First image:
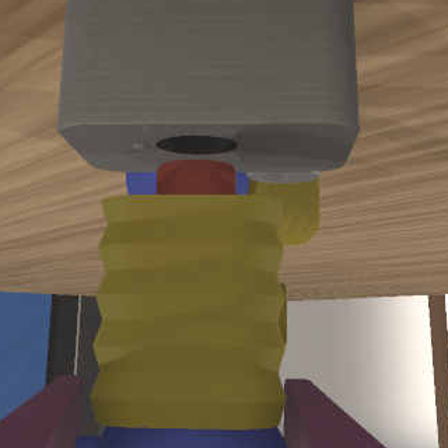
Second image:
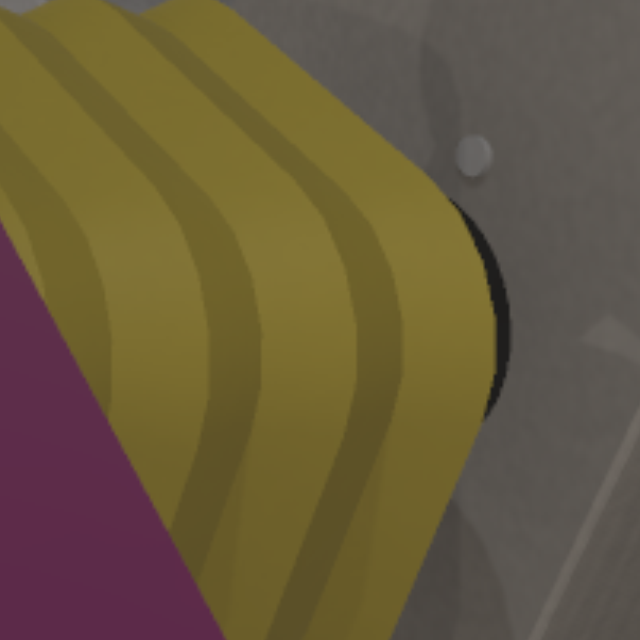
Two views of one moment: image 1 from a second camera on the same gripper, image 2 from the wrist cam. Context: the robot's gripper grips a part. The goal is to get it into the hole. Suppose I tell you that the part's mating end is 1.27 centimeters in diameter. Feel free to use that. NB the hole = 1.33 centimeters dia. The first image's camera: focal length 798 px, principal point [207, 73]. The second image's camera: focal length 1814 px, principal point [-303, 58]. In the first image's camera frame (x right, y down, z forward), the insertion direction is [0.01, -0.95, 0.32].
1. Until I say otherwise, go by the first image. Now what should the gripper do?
It's lined up and straight, so slide it straight in.
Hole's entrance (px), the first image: [197, 145]
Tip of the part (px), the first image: [196, 167]
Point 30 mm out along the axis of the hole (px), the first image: [193, 339]
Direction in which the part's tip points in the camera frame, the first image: [0.01, -0.95, 0.32]
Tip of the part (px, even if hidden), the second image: [358, 321]
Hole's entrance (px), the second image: [414, 315]
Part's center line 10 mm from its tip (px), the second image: [187, 331]
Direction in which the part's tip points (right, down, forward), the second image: [0.95, 0.00, 0.32]
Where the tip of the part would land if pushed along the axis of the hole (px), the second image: [417, 317]
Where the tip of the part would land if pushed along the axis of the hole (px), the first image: [196, 145]
